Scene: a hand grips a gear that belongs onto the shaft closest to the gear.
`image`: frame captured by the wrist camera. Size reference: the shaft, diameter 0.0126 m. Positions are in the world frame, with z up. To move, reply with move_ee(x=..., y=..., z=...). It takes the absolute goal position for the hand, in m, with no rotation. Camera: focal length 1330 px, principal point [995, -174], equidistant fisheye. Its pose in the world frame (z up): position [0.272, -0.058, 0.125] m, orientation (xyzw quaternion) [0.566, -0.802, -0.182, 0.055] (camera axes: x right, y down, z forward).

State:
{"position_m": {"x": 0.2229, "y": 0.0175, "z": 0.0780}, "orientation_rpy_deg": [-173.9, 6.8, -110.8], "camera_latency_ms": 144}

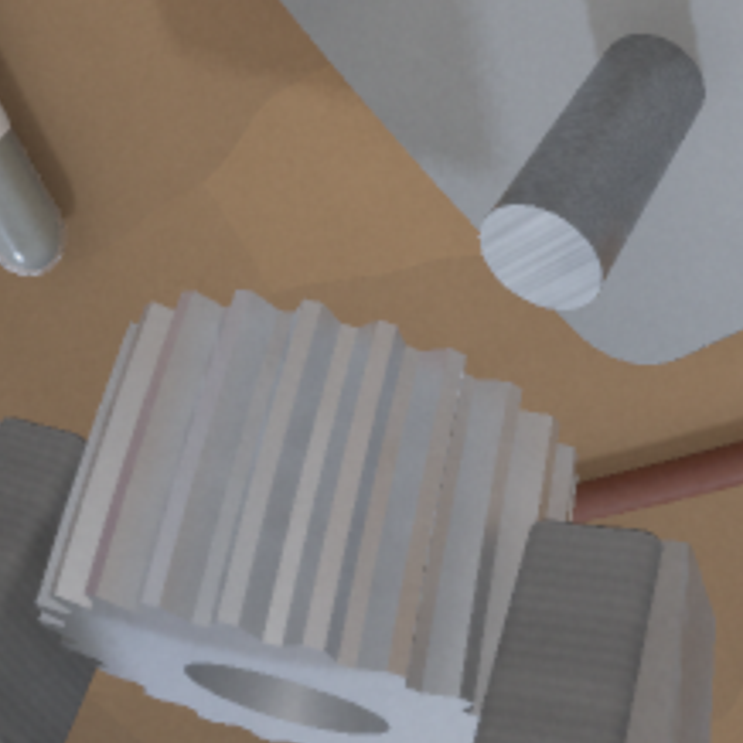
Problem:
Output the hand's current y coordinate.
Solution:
0.0175
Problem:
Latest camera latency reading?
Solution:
144 ms
